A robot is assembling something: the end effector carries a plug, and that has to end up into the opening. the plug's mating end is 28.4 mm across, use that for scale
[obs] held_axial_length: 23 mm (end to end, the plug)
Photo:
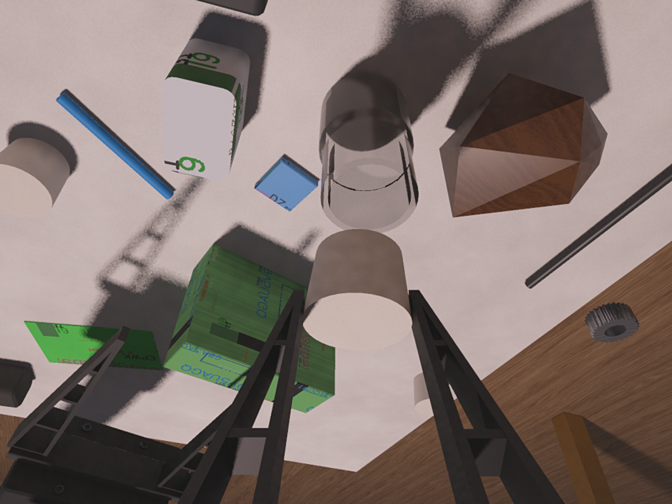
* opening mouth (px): (369,199)
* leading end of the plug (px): (358,258)
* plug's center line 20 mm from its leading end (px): (357,313)
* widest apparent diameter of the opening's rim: 83 px
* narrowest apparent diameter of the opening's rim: 65 px
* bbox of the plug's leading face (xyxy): [316, 228, 402, 283]
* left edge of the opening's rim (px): (328,201)
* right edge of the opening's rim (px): (411,196)
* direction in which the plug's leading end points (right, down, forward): [0.06, -0.77, 0.64]
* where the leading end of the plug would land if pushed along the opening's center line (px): (356,203)
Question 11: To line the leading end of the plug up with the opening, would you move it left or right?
right
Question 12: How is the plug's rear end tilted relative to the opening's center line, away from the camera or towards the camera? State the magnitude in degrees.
away, 4°
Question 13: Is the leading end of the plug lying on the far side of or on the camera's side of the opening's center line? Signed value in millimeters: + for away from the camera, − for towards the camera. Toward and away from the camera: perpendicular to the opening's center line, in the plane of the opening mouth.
+1.5
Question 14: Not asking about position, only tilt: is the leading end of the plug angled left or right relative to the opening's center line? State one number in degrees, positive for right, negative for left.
+3
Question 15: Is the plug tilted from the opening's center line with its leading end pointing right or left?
right
